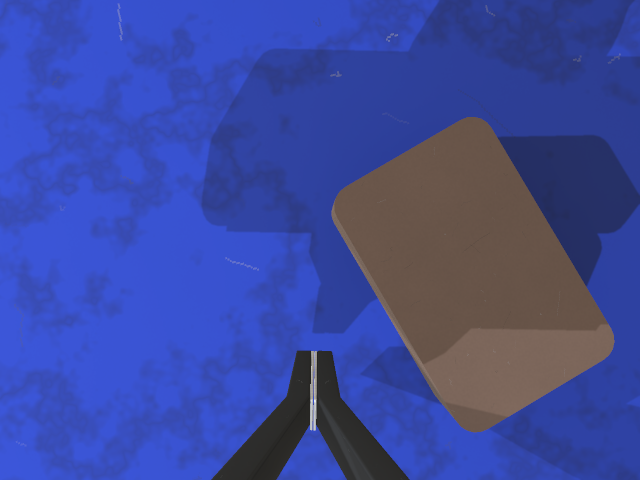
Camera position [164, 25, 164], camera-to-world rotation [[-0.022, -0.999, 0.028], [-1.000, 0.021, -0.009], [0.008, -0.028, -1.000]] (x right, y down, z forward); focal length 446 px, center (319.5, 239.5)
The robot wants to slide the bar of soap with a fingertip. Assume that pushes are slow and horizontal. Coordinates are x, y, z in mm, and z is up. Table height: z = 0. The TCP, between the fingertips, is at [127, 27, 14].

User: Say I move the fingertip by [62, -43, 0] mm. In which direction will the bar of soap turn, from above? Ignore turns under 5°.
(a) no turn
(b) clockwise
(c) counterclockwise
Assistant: b

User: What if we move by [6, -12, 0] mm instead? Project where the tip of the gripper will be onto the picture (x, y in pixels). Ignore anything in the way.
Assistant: [348, 347]
